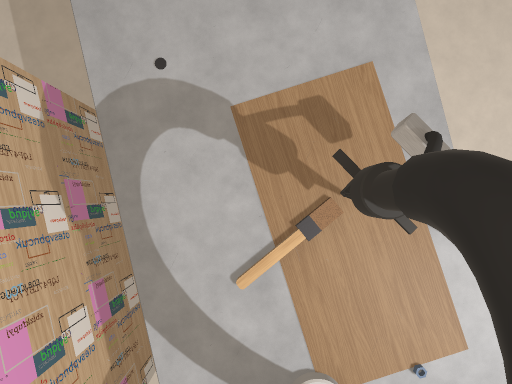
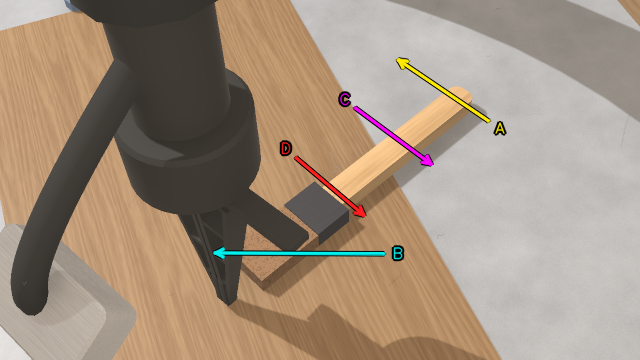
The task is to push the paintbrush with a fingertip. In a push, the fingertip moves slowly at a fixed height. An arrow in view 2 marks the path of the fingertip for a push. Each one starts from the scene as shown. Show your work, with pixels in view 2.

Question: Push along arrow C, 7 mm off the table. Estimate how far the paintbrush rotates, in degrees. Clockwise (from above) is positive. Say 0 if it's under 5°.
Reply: Center of mass: [349, 187]
Path: [355, 108] to [430, 163]
Looking along the push, its line passes 51 mm left of the center of mass.
Pushing on the left turns it clockwise.
Answer: 20

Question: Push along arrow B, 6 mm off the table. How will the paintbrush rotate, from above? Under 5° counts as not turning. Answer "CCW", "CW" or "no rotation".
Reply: Center of mass: [349, 187]
Path: [383, 253] to [215, 252]
Looking along the push, its line passes 49 mm left of the center of mass.
Pushing on the left turns it clockwise.
Answer: CW
